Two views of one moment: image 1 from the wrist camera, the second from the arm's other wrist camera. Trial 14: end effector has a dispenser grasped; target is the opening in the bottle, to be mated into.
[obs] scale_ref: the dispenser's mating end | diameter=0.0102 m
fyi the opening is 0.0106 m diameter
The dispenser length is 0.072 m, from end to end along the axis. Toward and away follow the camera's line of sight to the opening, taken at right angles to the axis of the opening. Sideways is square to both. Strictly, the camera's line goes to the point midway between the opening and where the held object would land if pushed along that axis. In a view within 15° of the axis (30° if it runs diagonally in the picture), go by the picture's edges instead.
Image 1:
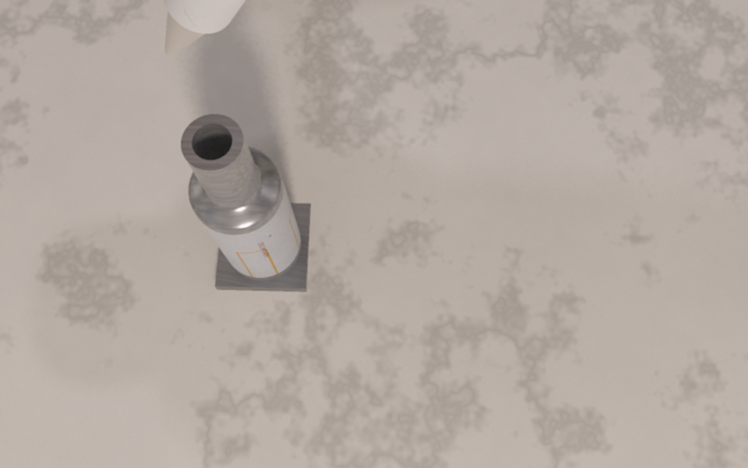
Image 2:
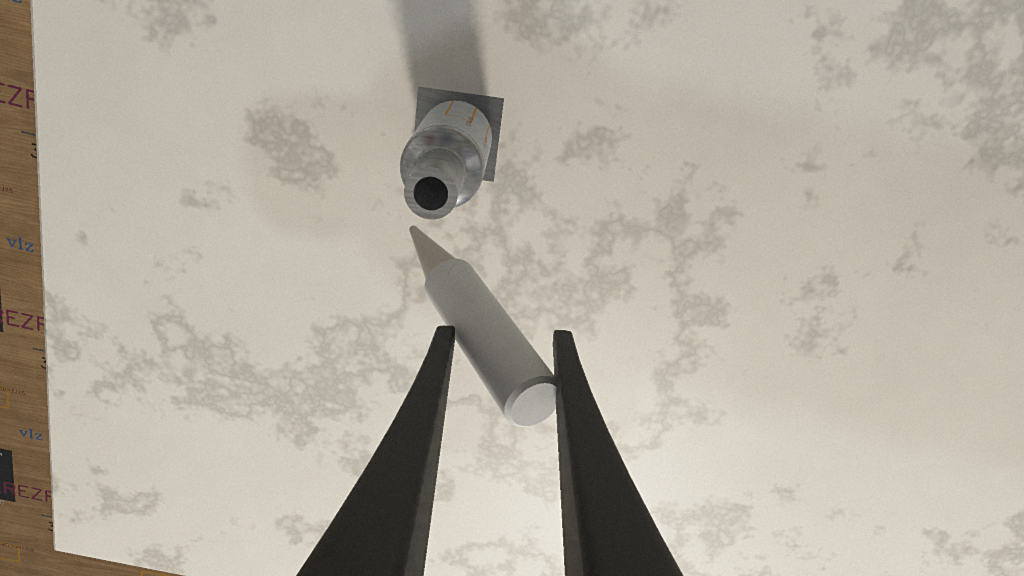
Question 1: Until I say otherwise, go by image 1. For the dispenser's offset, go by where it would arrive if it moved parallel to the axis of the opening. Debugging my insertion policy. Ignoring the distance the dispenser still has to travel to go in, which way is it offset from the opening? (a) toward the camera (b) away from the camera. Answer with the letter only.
b
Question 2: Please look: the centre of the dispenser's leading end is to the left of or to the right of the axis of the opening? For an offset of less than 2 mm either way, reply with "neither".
neither
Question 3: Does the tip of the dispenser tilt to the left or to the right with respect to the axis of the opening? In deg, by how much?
left, 19.5 degrees
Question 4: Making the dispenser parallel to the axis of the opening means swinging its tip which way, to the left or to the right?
right
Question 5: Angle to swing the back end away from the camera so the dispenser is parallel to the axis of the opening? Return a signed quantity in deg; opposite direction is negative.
22.8
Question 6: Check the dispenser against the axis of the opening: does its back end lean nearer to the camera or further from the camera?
nearer
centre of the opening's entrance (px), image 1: (212, 141)
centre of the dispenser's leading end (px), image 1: (169, 51)
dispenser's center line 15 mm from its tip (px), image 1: (185, 23)
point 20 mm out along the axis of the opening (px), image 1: (192, 103)
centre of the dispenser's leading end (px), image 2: (412, 228)
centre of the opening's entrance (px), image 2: (430, 193)
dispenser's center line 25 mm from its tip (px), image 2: (448, 279)
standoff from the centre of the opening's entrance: 39 mm
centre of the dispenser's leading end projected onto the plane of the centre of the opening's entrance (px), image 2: (430, 189)
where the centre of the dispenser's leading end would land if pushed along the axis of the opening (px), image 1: (212, 136)
